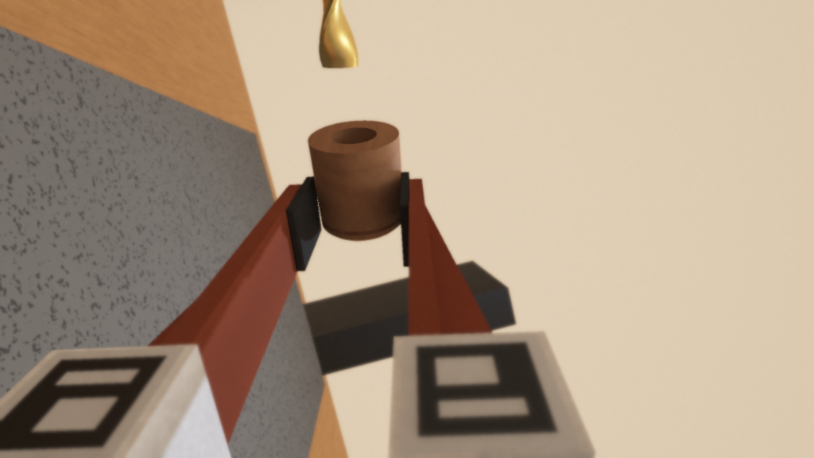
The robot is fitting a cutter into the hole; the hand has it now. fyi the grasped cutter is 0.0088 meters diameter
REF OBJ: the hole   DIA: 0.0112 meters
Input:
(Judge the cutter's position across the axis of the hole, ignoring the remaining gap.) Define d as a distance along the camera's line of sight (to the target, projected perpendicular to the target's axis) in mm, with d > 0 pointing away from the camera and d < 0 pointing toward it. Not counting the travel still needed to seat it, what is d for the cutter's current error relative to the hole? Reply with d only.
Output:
4

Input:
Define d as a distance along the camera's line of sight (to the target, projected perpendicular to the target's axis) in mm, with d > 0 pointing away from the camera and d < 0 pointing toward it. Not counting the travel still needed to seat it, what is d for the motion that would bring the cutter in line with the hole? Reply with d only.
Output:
-4

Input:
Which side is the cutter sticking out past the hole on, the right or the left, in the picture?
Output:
left

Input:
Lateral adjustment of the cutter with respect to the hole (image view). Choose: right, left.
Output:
Right

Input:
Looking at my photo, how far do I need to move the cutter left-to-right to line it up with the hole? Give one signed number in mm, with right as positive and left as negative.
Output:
+1 mm
